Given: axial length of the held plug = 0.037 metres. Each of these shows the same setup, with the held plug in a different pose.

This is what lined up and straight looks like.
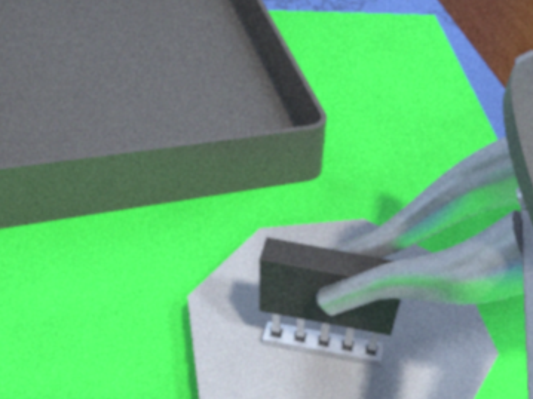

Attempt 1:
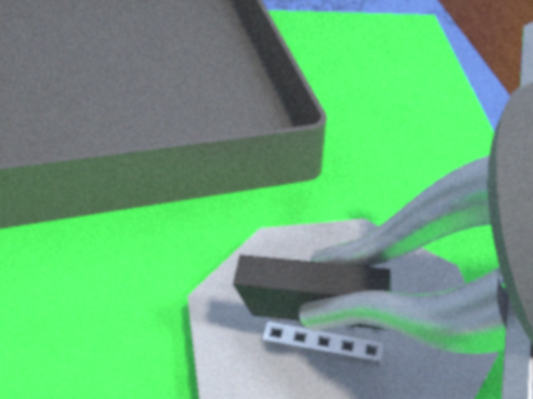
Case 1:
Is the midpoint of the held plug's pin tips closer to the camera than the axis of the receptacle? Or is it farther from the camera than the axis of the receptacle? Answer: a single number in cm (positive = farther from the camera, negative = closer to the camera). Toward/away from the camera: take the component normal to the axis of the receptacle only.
0.0
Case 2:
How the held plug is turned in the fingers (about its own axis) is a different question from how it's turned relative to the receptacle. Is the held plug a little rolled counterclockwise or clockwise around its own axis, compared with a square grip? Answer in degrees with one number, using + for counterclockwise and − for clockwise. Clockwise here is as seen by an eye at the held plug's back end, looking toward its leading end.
+1
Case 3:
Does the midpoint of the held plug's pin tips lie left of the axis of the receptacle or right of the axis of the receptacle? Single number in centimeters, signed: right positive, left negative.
0.0
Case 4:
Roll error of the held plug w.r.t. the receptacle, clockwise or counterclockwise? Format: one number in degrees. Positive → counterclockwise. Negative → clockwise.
+1
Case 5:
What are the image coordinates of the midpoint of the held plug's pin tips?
(326, 324)
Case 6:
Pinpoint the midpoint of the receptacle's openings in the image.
(323, 341)
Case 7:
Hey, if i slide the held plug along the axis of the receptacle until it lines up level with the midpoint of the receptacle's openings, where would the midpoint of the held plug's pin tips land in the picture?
(324, 341)
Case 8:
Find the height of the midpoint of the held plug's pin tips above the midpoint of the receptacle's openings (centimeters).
0.9

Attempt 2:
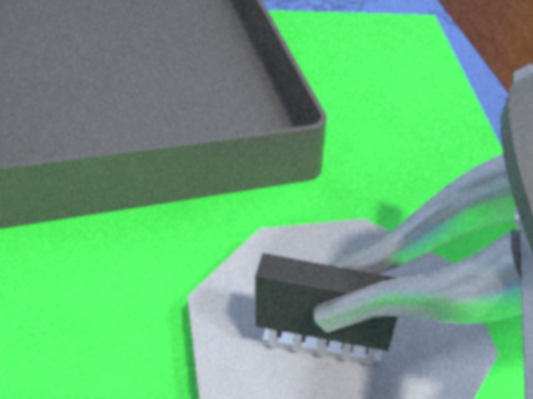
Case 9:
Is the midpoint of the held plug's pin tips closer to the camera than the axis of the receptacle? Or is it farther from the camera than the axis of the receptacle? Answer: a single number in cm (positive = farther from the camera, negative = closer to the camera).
-0.5
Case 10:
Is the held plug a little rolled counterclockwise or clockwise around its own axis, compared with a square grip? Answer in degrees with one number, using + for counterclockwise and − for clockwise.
0
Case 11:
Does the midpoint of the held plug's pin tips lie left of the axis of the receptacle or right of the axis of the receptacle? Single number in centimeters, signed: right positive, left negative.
0.0
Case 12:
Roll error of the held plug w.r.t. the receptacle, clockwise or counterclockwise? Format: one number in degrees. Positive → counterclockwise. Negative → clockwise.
0
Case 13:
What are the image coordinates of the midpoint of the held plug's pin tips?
(321, 352)
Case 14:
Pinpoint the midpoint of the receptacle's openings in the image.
(323, 341)
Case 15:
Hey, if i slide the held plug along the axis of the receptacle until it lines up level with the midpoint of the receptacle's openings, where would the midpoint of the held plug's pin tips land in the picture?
(321, 353)
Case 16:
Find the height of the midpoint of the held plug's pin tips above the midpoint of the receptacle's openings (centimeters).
0.0

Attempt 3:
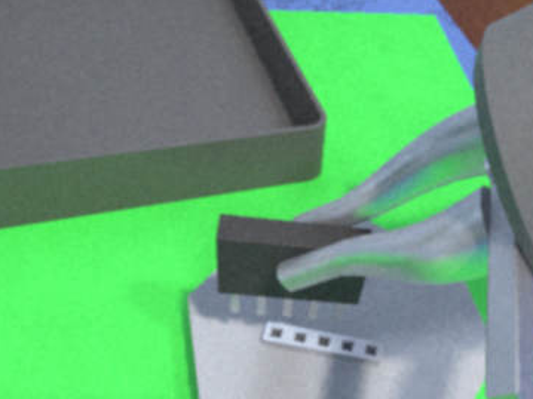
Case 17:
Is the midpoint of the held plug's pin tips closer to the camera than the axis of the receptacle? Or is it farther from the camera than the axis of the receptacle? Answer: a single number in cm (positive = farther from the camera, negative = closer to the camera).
+0.1
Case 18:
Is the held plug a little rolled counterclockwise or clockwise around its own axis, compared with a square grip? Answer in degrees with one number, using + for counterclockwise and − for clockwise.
+9
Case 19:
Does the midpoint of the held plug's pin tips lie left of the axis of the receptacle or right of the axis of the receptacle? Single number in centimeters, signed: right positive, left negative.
-1.3
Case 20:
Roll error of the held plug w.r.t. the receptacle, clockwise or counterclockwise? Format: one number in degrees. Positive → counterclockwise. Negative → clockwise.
+9
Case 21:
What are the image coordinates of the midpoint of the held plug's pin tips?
(286, 313)
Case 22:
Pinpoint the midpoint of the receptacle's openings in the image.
(323, 341)
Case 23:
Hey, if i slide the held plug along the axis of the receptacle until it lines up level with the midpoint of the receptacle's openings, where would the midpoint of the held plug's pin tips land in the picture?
(285, 336)
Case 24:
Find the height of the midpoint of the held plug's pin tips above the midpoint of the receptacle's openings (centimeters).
1.2

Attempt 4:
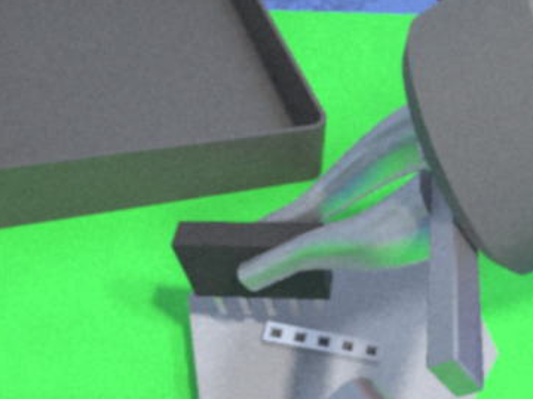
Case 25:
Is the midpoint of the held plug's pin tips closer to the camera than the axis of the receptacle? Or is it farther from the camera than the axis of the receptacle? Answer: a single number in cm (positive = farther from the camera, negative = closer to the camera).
+0.4
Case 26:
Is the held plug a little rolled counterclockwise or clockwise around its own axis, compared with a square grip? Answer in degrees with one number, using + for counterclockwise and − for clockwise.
0
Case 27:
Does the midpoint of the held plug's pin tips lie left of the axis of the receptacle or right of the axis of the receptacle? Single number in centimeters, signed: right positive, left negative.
-1.7
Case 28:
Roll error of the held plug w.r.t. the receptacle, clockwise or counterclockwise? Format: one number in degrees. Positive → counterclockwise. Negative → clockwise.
+3
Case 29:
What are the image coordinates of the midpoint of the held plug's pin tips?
(273, 311)
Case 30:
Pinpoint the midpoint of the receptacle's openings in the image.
(323, 341)
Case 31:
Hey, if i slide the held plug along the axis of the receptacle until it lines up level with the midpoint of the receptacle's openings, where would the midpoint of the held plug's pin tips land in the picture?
(272, 328)
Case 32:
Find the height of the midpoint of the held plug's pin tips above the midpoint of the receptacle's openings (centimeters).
0.9

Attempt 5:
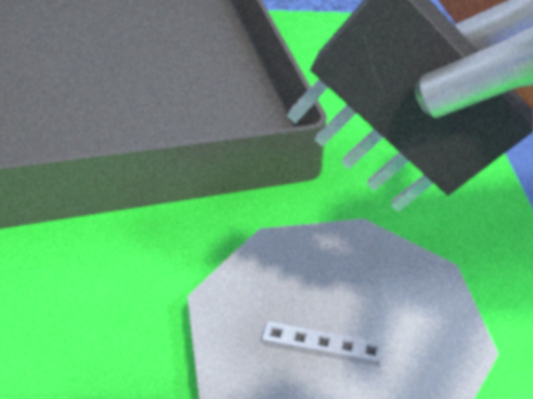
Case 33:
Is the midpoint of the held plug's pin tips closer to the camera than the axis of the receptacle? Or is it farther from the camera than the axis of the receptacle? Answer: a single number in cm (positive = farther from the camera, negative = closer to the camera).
-0.2
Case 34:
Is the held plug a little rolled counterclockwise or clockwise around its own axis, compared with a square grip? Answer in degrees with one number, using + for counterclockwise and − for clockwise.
-1
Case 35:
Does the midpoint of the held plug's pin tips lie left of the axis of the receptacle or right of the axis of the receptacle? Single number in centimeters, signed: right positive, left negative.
0.0
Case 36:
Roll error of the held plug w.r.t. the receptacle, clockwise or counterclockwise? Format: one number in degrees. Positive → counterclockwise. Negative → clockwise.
-4
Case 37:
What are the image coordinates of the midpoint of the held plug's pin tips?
(346, 163)
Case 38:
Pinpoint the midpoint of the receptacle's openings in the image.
(323, 341)
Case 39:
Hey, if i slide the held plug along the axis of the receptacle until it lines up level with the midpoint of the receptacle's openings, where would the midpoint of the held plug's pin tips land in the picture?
(322, 346)
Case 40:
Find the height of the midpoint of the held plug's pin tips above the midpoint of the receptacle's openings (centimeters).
7.5

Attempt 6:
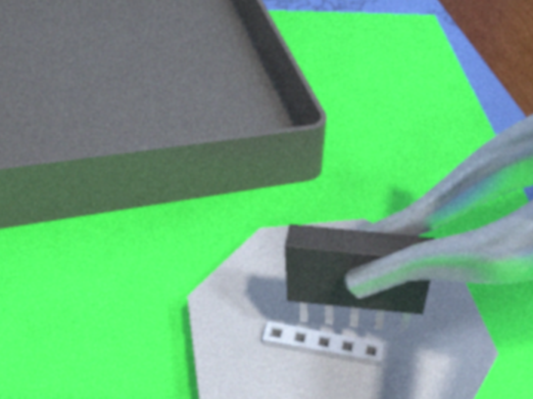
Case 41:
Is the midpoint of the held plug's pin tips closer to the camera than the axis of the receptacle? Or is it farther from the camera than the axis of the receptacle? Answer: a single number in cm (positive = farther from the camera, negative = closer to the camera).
+0.2
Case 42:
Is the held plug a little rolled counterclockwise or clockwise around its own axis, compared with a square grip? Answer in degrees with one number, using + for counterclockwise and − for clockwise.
+3
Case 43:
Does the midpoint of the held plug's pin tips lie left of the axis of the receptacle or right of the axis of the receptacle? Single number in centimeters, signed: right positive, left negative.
+0.9
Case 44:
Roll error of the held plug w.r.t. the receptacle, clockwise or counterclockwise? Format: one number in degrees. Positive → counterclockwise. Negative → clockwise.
+3
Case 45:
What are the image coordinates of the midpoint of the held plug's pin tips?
(353, 323)
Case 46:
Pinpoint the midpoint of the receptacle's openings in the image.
(323, 341)
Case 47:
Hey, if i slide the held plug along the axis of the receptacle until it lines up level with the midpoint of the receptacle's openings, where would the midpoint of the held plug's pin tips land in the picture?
(350, 340)
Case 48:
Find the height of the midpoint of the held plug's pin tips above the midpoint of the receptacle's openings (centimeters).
0.9

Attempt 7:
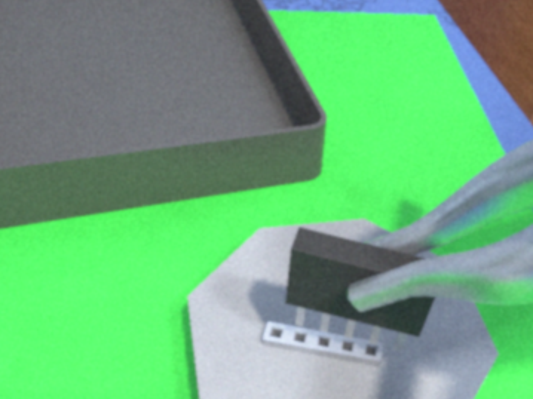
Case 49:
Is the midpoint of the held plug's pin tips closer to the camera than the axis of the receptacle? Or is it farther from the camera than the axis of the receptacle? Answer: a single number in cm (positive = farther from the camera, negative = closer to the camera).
-0.2
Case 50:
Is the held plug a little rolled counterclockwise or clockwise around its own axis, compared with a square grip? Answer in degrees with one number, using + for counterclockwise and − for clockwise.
0
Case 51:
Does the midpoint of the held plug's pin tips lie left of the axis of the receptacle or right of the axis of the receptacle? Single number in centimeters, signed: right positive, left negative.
+0.8
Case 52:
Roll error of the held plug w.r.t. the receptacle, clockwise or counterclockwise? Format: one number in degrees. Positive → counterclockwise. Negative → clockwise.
-3
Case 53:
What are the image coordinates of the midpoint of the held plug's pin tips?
(348, 334)
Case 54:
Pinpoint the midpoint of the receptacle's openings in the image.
(323, 341)
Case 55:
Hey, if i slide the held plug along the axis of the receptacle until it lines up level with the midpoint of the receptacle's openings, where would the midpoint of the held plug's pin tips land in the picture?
(345, 349)
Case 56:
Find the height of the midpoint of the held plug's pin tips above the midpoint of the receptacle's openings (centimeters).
0.8
